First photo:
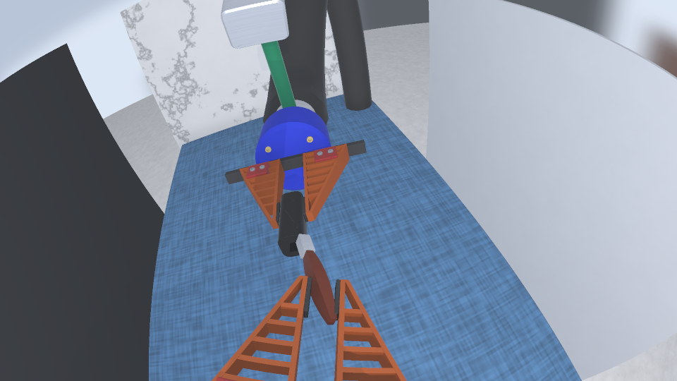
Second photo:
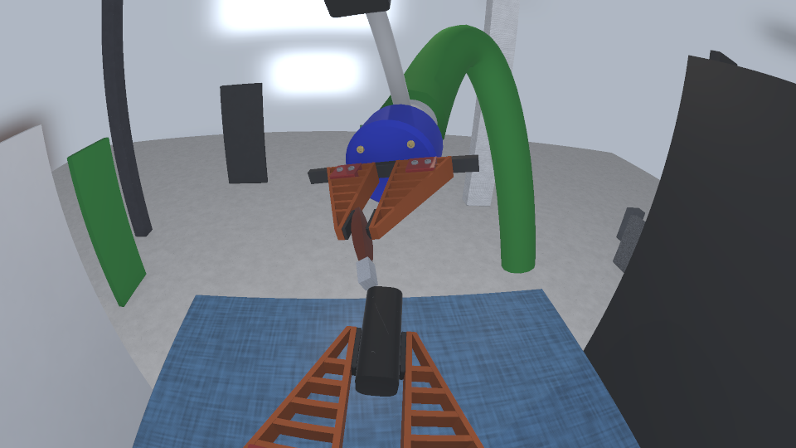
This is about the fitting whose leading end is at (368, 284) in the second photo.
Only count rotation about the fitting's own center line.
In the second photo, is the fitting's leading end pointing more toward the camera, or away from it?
Toward
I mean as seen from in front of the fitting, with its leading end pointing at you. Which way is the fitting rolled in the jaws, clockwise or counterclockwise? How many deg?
Counterclockwise, 16 degrees
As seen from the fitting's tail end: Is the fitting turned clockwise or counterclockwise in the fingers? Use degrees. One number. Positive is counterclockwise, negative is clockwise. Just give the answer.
-16
